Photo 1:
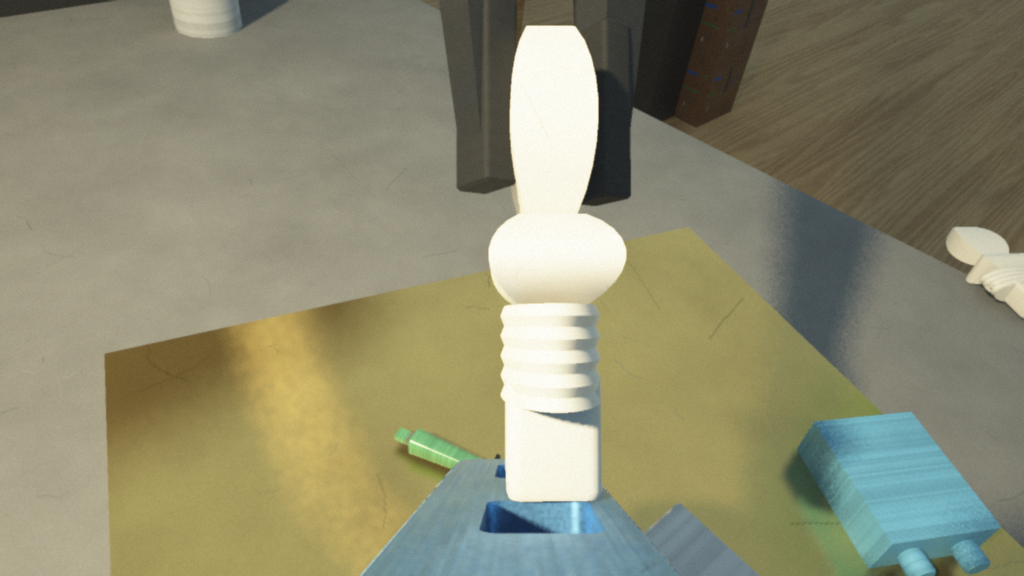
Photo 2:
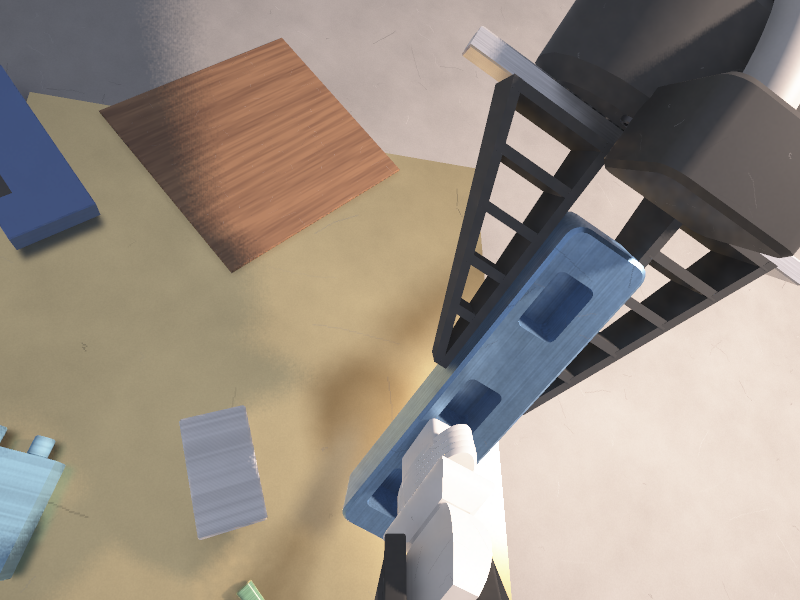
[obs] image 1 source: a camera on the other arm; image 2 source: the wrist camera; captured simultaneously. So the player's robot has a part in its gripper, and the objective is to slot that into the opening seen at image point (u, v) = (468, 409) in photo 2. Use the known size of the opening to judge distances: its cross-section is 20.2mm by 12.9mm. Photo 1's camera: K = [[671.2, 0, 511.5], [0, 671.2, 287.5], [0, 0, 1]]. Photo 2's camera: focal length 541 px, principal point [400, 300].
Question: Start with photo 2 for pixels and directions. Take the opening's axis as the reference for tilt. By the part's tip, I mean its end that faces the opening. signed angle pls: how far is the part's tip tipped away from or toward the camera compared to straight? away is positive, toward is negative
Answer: +5°

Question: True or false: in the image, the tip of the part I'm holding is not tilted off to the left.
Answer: False

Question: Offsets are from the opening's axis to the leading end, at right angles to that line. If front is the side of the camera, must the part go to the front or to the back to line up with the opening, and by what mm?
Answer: To the front, 13.1 mm.

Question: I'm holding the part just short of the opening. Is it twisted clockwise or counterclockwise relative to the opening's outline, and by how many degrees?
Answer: Counterclockwise, 2 degrees.

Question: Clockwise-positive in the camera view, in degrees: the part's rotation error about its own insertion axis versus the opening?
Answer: -2°

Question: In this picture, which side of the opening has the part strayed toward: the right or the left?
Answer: It has strayed toward the left.

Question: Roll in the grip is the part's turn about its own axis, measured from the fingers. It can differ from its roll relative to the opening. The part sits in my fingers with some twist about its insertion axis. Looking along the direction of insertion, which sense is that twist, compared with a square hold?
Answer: Clockwise

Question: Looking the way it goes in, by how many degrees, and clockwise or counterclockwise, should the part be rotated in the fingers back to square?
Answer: It should be rotated 31° counterclockwise back to square.
